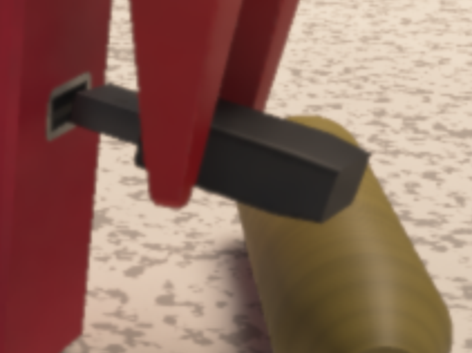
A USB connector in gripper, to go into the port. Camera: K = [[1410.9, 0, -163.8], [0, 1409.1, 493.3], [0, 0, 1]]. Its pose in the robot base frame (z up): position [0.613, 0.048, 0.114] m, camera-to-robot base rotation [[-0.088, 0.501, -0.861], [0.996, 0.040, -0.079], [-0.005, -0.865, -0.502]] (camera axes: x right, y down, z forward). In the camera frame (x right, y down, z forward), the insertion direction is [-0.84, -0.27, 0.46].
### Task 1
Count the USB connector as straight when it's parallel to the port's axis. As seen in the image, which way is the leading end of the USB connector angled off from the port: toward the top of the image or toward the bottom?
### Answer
top
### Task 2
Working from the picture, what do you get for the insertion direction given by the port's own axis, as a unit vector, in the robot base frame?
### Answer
[-0.46, -0.89, 0.00]
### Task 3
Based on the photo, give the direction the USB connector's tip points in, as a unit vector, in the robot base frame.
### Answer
[-0.49, -0.86, 0.15]
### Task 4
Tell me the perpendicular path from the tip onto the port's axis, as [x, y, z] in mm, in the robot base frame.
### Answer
[0.0, 0.0, -0.9]
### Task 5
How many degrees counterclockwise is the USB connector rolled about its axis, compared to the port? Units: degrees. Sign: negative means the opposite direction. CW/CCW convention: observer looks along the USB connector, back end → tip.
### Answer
-4.8
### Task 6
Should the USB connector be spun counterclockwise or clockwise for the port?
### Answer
Counterclockwise
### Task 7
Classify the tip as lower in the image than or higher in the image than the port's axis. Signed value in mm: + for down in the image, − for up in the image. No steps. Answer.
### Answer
-1
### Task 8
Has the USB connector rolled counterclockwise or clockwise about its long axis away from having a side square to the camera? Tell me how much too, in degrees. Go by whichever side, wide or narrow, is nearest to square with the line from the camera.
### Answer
14.3° counterclockwise
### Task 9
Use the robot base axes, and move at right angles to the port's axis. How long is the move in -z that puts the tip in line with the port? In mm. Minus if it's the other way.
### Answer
1
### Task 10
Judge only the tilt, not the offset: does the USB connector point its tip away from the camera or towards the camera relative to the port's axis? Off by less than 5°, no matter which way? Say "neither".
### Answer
neither
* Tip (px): [88, 102]
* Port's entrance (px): [68, 105]
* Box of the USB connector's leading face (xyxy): [67, 81, 110, 123]
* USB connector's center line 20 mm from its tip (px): [215, 144]
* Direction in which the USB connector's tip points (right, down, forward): [-0.81, -0.41, 0.41]
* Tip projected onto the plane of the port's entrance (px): [69, 99]
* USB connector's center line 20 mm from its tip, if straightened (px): [222, 121]
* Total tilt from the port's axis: 9.0°
